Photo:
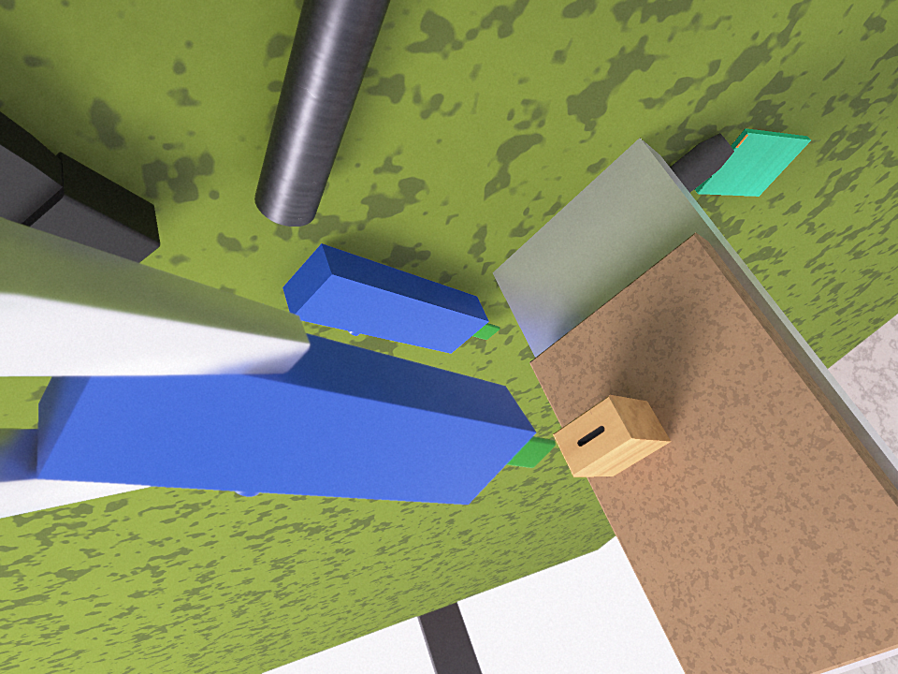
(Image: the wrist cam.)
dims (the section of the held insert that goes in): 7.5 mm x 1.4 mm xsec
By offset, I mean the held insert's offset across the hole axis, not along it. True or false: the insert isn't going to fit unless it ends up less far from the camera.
False
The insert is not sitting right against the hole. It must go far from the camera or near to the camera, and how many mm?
Far from the camera, by 2.5 mm.
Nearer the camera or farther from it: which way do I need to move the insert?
Farther from it.
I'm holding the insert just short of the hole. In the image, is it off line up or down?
down
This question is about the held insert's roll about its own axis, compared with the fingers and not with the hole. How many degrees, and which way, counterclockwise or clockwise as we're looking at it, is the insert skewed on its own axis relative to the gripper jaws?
12 degrees counterclockwise
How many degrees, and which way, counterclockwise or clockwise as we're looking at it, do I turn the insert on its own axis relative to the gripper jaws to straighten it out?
12 degrees clockwise
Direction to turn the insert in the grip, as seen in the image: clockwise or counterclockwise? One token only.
clockwise
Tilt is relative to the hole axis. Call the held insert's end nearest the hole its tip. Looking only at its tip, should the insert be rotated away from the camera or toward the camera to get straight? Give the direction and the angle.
Away from the camera, 3°
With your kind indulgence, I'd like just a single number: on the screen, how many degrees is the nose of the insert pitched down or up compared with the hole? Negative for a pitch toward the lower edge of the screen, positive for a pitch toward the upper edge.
-4°
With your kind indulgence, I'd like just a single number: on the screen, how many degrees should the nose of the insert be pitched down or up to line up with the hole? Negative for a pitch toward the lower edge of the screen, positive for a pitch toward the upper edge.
+4°
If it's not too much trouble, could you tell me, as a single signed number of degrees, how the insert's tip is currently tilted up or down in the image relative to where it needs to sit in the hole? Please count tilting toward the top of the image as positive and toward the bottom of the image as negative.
-4°
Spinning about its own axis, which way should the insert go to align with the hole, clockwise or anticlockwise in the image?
It should go clockwise.
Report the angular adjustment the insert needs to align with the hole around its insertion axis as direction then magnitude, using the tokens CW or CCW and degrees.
CW 12
